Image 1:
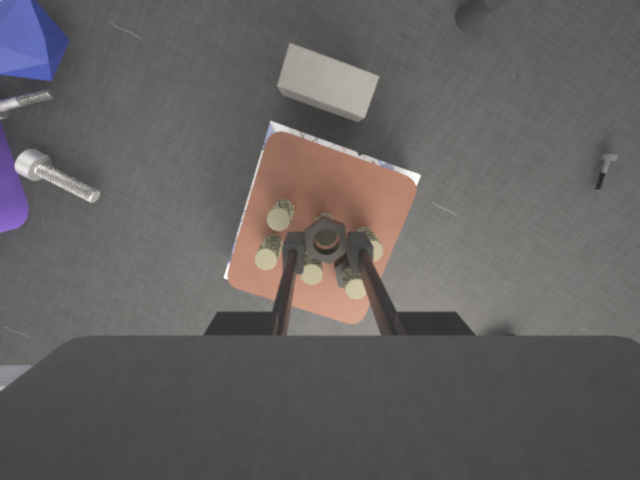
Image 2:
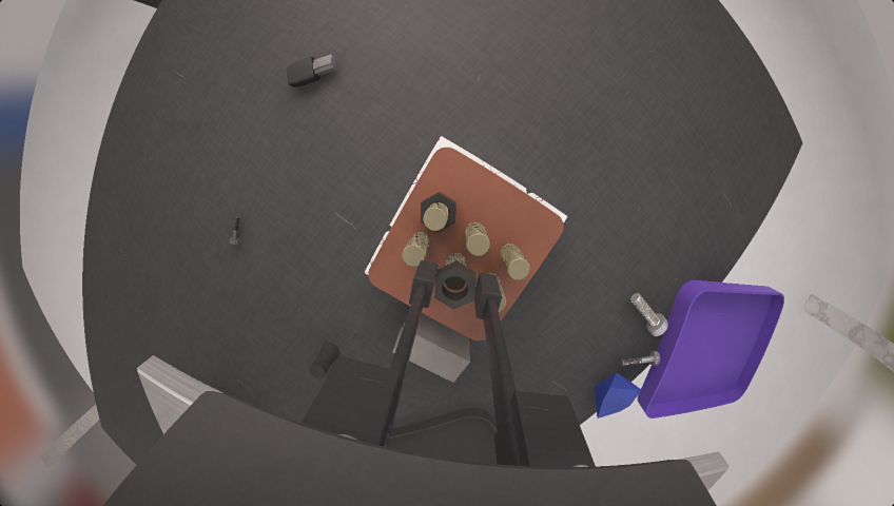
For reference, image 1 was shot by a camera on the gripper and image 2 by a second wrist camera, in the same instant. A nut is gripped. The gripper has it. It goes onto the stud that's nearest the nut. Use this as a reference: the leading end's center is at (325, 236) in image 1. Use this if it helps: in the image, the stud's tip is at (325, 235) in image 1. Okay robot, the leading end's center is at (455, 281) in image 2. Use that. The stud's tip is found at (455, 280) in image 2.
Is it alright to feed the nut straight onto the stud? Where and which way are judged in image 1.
Yes. It's lined up and straight, so guide it straight on.
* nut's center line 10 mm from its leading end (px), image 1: (326, 242)
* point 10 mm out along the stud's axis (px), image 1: (326, 240)
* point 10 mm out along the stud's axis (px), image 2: (455, 287)
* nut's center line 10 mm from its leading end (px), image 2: (455, 288)
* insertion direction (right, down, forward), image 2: [0.04, -0.27, 0.96]
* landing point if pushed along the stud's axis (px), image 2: (455, 279)
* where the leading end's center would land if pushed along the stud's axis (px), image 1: (325, 236)

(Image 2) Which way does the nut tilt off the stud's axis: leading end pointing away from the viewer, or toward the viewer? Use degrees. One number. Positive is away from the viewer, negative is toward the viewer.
0
